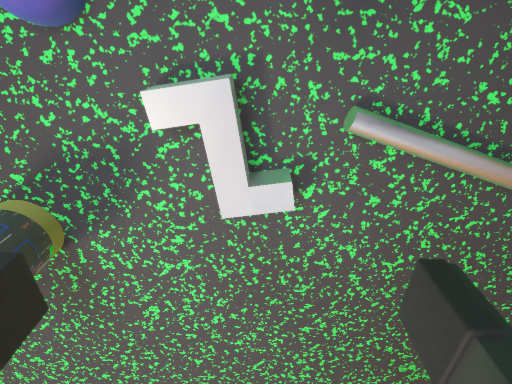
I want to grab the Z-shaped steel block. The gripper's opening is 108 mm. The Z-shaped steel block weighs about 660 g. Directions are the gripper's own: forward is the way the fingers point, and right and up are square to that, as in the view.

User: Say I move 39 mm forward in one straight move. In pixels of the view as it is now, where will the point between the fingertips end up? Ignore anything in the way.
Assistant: [232, 213]

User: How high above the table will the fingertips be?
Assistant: 98 mm

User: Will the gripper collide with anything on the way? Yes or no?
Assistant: No

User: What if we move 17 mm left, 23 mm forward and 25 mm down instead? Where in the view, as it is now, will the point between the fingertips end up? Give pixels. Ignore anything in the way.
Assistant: [188, 285]

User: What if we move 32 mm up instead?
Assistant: [215, 187]
